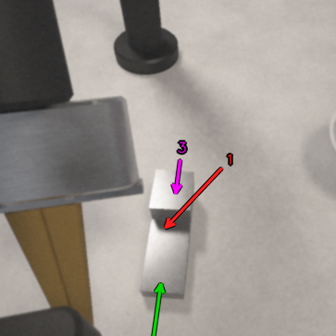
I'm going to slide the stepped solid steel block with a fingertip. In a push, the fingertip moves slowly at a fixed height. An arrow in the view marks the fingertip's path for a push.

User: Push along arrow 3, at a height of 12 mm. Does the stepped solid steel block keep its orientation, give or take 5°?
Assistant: Yes.
